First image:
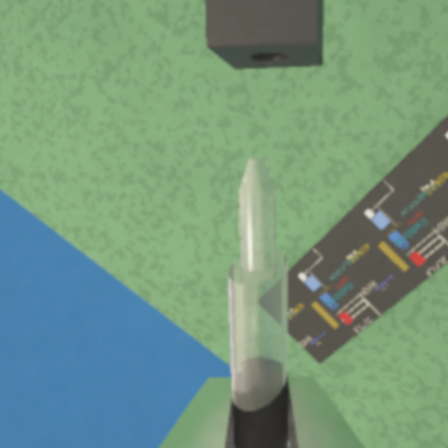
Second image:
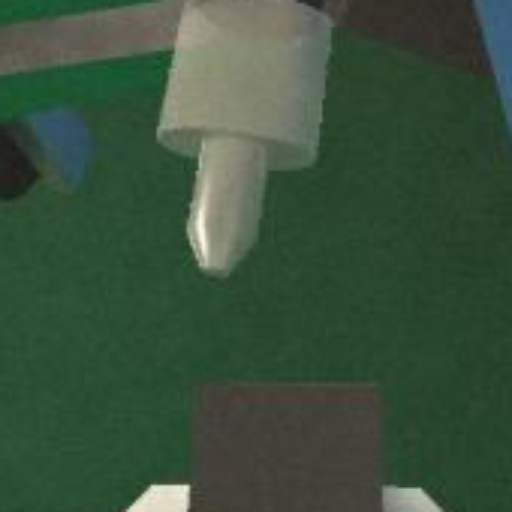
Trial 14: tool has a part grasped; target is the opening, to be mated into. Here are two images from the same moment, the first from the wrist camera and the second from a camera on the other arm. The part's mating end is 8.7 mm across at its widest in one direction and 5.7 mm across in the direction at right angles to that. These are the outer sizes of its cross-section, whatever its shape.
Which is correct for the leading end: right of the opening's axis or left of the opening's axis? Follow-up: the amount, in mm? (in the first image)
left, 2.3 mm
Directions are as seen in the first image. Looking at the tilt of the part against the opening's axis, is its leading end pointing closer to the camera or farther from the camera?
closer
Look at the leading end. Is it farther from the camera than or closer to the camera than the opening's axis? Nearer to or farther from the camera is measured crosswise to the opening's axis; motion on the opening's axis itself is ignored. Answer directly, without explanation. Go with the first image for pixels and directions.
closer
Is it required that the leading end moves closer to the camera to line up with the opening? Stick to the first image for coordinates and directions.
no
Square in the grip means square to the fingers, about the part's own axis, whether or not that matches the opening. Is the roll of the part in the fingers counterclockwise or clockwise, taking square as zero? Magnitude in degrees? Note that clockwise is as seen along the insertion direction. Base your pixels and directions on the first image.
counterclockwise, 13 degrees
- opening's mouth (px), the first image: (270, 58)
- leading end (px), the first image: (256, 158)
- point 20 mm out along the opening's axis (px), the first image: (270, 177)
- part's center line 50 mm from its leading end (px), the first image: (261, 431)
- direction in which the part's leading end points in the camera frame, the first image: [-0.02, -0.96, -0.29]
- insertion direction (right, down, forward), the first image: [-0.01, -0.98, -0.18]
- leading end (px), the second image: (215, 272)
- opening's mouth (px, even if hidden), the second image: (286, 405)
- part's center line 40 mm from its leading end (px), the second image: (258, 12)
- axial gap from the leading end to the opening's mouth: 16.7 mm
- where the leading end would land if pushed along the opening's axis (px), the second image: (210, 402)
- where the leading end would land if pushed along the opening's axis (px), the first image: (255, 48)
